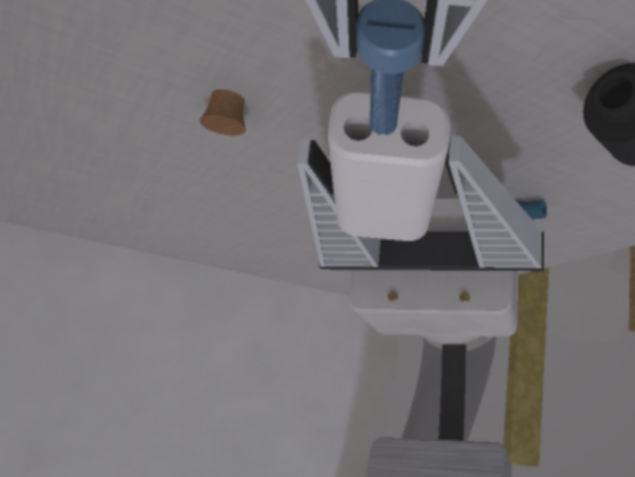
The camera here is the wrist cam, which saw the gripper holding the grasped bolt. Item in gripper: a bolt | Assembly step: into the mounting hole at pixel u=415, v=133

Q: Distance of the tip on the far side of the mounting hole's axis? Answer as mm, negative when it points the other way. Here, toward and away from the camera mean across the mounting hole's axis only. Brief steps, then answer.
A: Tip at (383, 123), mounting hole at (415, 133)
Gap along the axis ≈ 18.7 mm
Pushed straight in, it lands at (381, 153)
Its miss has a component of 23.4 px closer to the camera
Scale that way ≈ 2.93 px/mm
Offset = 23.4 / 2.93 = 8.0 mm
=> -8.0
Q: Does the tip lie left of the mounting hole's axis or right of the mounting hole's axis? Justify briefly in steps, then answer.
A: Tip at (383, 123), mounting hole at (415, 133)
Gap along the axis ≈ 18.7 mm
Pushed straight in, it lands at (381, 153)
Its miss has a component of 31.1 px left
Scale that way ≈ 3.26 px/mm
Offset = 31.1 / 3.26 = 9.5 mm
=> left
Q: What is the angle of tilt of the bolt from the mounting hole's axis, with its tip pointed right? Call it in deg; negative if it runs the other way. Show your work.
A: Tip at (383, 123)
30 mm back along its center line: (388, 62)
If it were straight, that would be at (386, 63)
The difference has a component of 1.7 px right
At about 4.21 px/mm, that's 1.7 / 4.21 = 0.4 mm
Its tail end leans asin(0.4 / 30) = 1° that way, so its tip points left
=> -1
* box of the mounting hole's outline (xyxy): [400, 120, 429, 146]
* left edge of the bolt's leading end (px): (369, 122)
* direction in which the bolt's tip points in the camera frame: [-0.13, 0.31, 0.94]
